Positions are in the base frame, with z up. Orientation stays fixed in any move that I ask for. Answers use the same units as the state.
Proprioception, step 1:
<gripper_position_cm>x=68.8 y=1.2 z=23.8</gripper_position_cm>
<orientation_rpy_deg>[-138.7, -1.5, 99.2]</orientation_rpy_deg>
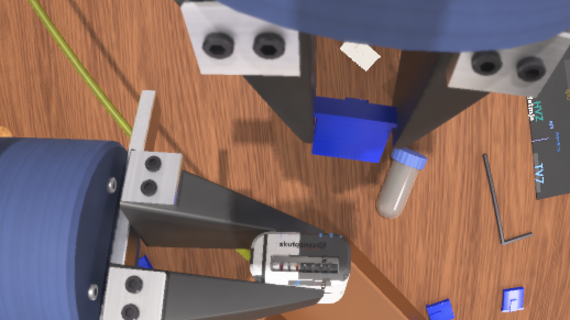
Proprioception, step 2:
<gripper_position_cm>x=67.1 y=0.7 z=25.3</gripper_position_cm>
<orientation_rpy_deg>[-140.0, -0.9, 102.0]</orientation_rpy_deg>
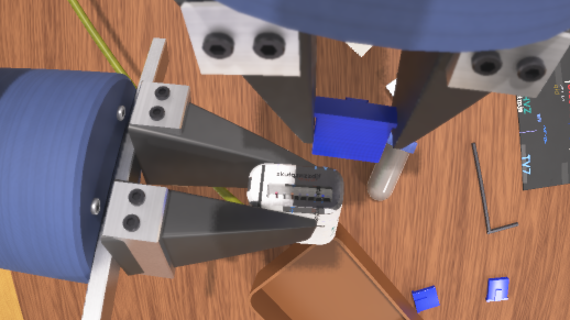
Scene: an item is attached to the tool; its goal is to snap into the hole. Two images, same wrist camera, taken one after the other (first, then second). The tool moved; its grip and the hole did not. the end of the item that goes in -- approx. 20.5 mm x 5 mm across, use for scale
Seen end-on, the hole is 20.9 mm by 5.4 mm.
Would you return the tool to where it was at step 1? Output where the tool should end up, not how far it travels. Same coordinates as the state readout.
x=68.8 y=1.2 z=23.8

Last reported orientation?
[-140.0, -0.9, 102.0]
